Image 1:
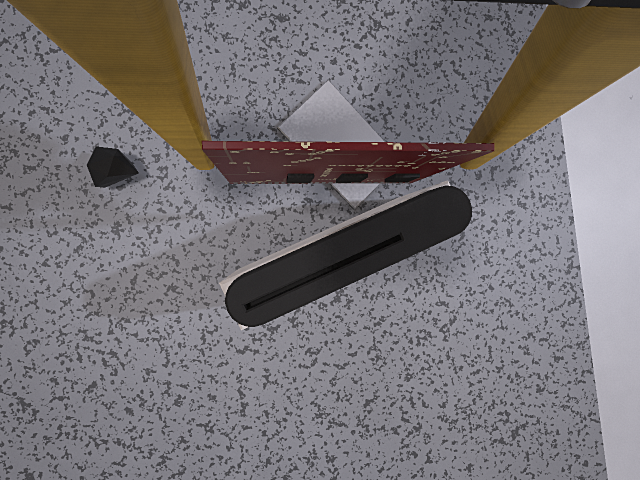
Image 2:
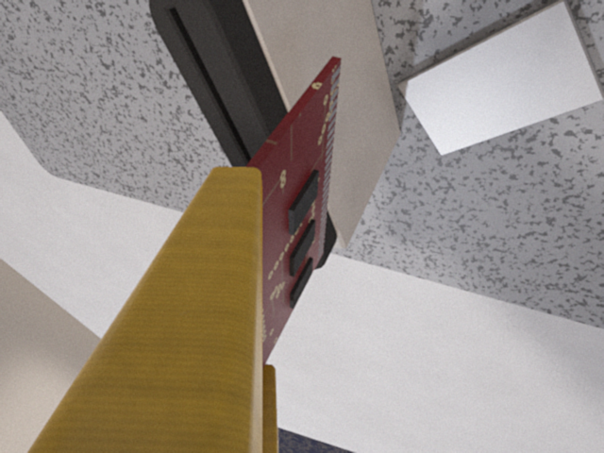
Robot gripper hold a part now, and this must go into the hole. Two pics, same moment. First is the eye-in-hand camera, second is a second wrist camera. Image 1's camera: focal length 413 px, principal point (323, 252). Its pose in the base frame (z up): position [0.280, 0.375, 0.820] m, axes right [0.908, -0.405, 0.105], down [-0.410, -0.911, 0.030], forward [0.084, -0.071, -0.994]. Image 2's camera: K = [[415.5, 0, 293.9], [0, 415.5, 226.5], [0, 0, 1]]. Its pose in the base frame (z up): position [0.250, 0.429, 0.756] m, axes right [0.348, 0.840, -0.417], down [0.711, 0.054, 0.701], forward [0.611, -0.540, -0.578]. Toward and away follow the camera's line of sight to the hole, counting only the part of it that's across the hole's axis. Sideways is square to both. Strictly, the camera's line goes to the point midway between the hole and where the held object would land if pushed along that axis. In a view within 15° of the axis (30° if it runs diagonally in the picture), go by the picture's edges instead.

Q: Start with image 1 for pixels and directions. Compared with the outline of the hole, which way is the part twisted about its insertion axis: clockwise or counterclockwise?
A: It's twisted clockwise.

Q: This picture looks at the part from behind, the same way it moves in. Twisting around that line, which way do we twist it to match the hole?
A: Counterclockwise.

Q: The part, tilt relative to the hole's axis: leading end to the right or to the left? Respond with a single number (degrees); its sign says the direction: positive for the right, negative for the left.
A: -1

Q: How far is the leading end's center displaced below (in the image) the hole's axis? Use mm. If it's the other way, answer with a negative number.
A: -28.4

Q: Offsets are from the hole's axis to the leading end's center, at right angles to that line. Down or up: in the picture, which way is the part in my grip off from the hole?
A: up

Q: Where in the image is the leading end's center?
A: (323, 181)

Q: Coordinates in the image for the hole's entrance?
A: (324, 271)

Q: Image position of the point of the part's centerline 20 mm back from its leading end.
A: (332, 170)

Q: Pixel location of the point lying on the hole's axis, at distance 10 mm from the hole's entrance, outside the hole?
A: (328, 274)

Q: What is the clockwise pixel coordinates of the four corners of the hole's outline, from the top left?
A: (245, 304), (398, 234), (401, 240), (247, 310)

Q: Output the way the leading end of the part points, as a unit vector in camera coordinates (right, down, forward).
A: [-0.12, -0.04, 0.99]

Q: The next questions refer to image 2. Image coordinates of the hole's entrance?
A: (230, 126)

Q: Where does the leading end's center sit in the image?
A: (326, 177)

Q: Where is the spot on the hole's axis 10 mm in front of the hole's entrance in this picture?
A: (208, 150)

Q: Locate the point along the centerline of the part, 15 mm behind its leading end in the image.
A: (297, 226)

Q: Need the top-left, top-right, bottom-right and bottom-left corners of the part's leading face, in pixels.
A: (332, 59), (341, 61), (323, 251), (317, 249)

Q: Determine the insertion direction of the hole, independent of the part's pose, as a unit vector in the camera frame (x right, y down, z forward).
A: [0.42, -0.70, 0.58]

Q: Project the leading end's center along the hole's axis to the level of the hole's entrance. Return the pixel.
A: (338, 157)

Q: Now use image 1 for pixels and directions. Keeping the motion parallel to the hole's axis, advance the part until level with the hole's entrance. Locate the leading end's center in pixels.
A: (320, 184)
